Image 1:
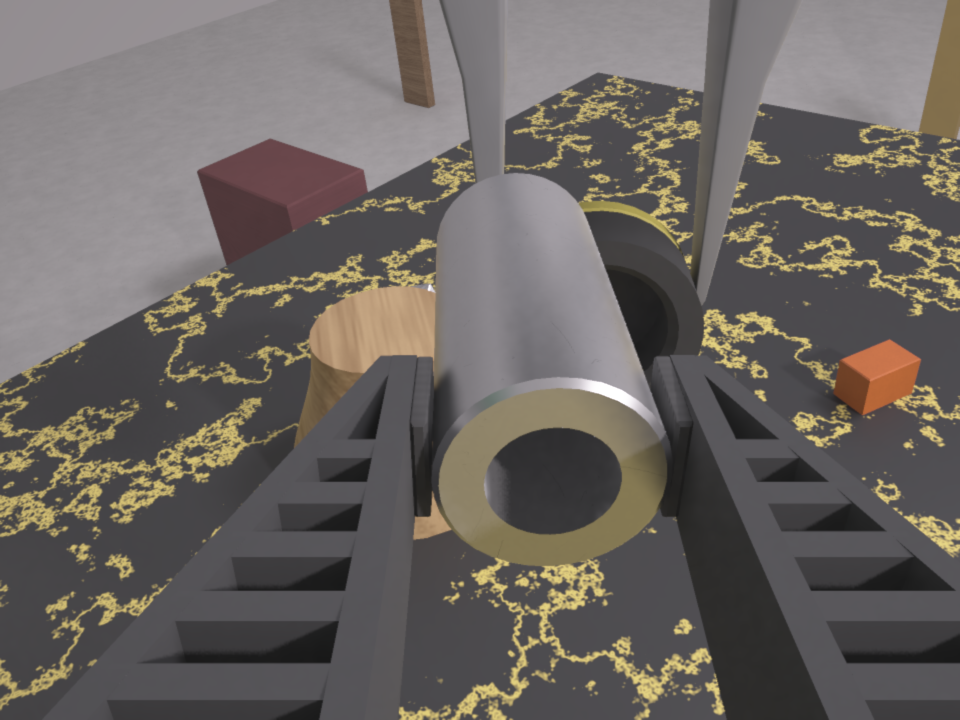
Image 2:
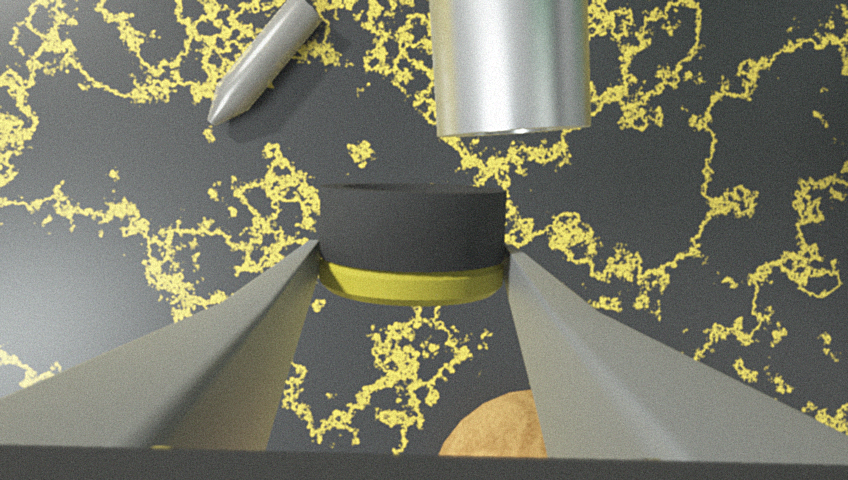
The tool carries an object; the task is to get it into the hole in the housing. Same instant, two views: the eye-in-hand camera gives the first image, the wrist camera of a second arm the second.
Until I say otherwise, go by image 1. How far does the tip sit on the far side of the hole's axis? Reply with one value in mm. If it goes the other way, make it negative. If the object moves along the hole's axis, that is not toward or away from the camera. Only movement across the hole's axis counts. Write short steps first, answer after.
Image 1: tip at (513,247), hole at (599,335)
Image 2: tip at (512,131), hole at (413,187)
Let g be the gap along the axis, d the offset away from image 1's camera, and s the offset to the right in image 1
s ≈ -16.4 mm
In image 1 it looks -18.6 mm out along the axis: 0.5 g + 0.86 d + 0.08 s = -18.6
In image 2 it looks 11.2 mm out along the axis: 1.0 g + 0.05 d = 11.2
Solving: g = 12.6 mm, d = -27.4 mm
Answer: -27.4

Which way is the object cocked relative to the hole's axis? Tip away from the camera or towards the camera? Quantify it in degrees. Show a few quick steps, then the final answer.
If it were straight, the object would be seen about 24° from end-on
It's seen about 25° from end-on
Its rear end leans 25 - 24 = 1° away from the camera, so its tip points towards the camera
Answer: Towards, 1 degree
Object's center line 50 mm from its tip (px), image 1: (538,395)
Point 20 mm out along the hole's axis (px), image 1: (606,386)
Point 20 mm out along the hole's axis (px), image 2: (415,102)
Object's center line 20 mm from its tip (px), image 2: (508,24)
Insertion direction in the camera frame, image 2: [-0.03, 0.99, 0.14]
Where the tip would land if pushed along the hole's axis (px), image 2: (509,196)
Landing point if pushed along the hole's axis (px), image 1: (515,222)

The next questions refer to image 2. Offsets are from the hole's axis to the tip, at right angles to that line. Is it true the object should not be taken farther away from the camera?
No

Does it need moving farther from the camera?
Yes.
